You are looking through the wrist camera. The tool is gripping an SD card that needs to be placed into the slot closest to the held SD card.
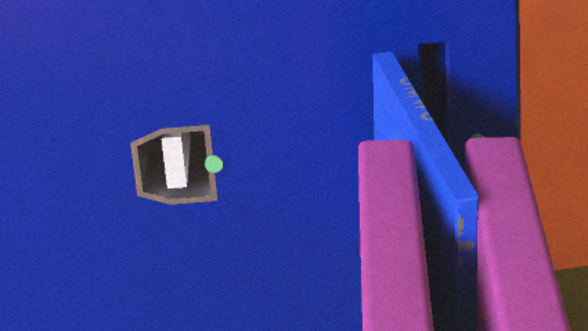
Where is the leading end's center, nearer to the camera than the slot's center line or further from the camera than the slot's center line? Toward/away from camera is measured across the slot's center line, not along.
nearer

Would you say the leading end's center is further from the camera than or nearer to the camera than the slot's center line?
nearer

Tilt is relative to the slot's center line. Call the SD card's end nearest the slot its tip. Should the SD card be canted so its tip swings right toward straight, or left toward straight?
Right

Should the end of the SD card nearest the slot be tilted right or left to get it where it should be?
right

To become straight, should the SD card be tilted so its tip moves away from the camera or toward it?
It should be tilted so its tip moves away from the camera.

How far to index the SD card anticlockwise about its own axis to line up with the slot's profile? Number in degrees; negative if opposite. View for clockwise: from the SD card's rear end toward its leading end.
1.8

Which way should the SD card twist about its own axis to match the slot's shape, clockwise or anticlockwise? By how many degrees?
1.8 degrees anticlockwise

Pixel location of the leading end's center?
[383, 150]

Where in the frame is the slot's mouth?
[437, 145]

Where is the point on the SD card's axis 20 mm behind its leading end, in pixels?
[431, 244]

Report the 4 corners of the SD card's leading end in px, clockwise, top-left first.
[372, 53], [391, 50], [393, 241], [375, 243]

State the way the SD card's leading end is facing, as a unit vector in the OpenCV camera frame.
[-0.21, -0.37, 0.90]

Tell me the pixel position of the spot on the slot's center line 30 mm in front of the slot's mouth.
[477, 294]

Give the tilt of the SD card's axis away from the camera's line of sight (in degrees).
31.2

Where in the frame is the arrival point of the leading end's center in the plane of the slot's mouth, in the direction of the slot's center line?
[381, 142]

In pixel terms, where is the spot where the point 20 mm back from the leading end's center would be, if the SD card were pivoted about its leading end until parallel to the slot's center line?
[401, 245]
